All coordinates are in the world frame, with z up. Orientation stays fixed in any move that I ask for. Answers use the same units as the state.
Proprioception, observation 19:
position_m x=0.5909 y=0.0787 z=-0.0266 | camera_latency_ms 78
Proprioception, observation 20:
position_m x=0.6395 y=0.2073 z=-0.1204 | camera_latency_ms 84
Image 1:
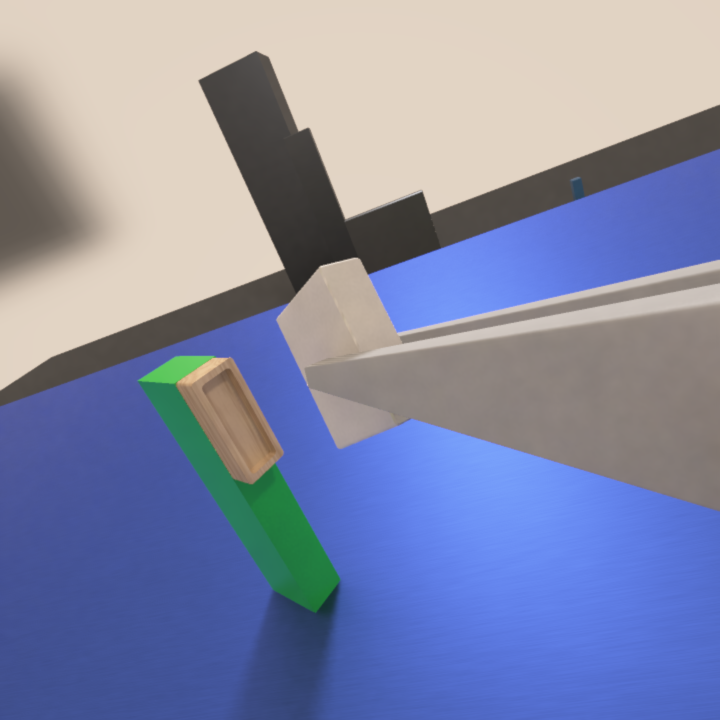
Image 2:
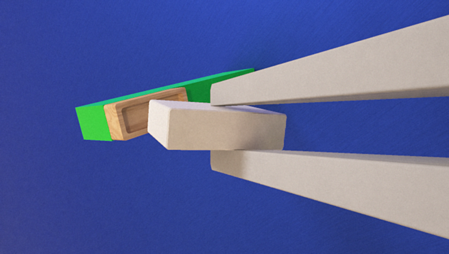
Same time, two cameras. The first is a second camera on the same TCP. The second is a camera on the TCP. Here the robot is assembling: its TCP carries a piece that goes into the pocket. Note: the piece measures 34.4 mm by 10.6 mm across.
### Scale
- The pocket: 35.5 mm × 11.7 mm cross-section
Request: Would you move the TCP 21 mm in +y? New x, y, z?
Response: x=0.6395 y=0.2283 z=-0.1204
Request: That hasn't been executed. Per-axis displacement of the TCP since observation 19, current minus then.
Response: x=0.0486 y=0.1286 z=-0.0938
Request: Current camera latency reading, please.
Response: 84 ms
